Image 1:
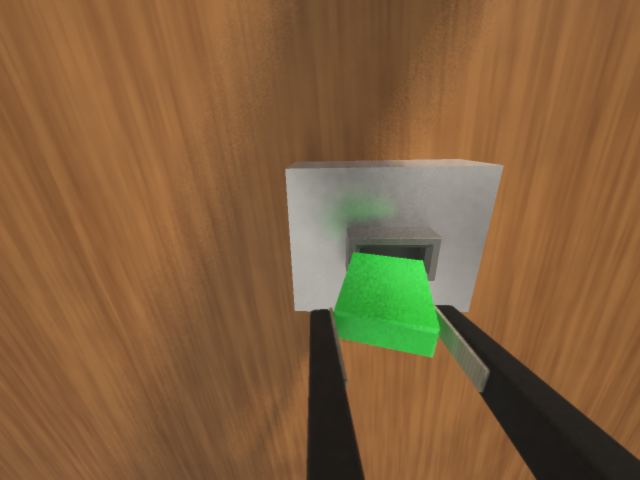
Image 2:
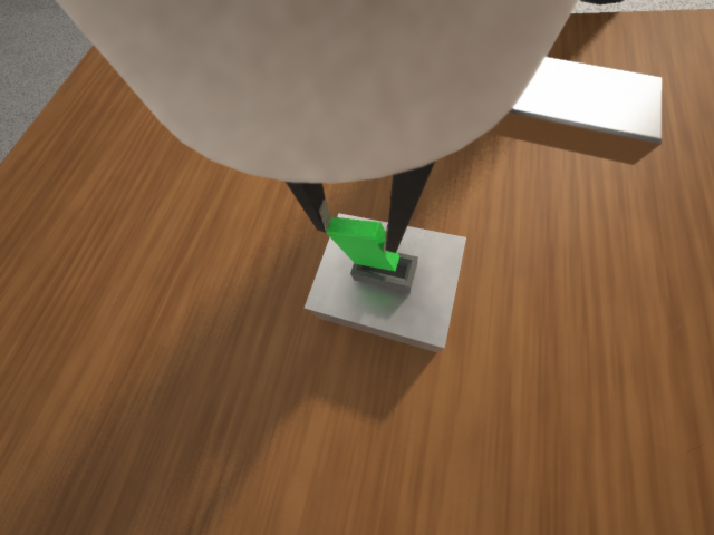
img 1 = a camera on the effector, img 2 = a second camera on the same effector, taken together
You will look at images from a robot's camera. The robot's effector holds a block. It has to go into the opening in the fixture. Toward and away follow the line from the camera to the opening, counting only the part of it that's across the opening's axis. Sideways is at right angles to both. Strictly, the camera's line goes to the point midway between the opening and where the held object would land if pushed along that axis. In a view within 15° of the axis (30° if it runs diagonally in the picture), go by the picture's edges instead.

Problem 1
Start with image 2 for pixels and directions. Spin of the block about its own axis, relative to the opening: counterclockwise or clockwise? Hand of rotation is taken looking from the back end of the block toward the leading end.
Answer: clockwise
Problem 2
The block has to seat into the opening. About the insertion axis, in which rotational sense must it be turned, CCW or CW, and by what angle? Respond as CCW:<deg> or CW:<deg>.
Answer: CCW:2
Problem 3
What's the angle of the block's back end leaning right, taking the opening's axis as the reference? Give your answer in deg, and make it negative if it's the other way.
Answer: -12
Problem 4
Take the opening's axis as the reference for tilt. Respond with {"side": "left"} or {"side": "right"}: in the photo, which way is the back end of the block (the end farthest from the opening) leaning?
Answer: {"side": "left"}
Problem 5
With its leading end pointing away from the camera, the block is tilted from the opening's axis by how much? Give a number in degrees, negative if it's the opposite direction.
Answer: -5
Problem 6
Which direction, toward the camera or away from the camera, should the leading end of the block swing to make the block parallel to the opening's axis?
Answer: away
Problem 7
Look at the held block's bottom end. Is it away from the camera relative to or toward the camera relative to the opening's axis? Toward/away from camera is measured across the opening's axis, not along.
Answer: away
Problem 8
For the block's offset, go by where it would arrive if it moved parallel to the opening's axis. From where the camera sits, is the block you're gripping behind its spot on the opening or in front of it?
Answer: Behind
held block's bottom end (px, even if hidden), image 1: (385, 265)
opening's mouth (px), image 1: (393, 260)
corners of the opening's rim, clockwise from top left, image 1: (360, 249), (427, 249), (424, 271), (359, 271)
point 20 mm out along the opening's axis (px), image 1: (407, 287)
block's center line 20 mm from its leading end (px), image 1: (384, 294)
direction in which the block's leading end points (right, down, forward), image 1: [0.26, -0.37, 0.89]
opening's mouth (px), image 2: (384, 265)
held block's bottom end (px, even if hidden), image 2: (376, 260)
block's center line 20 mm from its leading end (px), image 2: (365, 244)
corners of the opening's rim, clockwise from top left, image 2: (365, 252), (408, 262), (404, 277), (360, 267)
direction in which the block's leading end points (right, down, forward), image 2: [0.36, 0.39, 0.85]
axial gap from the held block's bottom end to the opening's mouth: 4.4 mm
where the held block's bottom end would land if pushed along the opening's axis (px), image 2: (377, 263)
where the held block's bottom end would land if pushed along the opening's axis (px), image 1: (383, 260)
